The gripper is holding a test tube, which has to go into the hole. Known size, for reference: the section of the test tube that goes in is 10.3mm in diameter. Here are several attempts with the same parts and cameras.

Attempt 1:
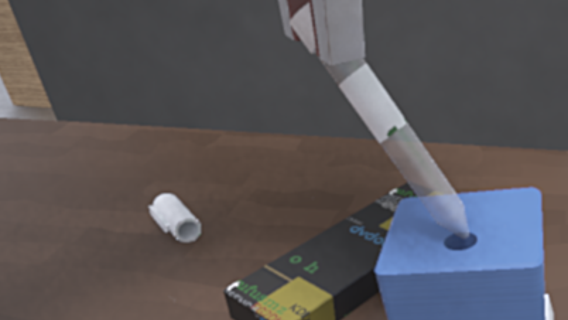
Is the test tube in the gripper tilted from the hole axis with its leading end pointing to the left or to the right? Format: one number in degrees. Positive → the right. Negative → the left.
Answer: 25.9

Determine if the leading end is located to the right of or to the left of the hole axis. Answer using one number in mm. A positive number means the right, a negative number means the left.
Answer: 2.0

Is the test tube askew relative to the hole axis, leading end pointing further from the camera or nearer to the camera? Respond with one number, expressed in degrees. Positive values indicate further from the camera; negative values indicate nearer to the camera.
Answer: -14.2
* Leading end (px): (466, 236)
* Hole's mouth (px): (460, 241)
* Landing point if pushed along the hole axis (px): (466, 238)

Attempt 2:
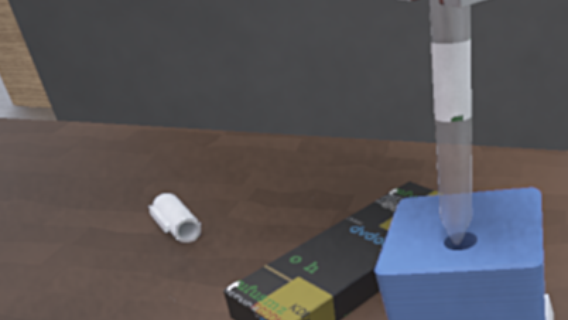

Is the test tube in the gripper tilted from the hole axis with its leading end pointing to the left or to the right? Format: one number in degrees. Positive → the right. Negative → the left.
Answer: -6.0

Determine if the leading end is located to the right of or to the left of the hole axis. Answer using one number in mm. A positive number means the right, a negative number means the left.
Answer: -1.2

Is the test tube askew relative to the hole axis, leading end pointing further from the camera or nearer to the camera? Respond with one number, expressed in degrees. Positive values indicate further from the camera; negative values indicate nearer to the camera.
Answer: -4.6
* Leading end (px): (456, 242)
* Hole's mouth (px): (460, 241)
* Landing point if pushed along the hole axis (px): (457, 243)
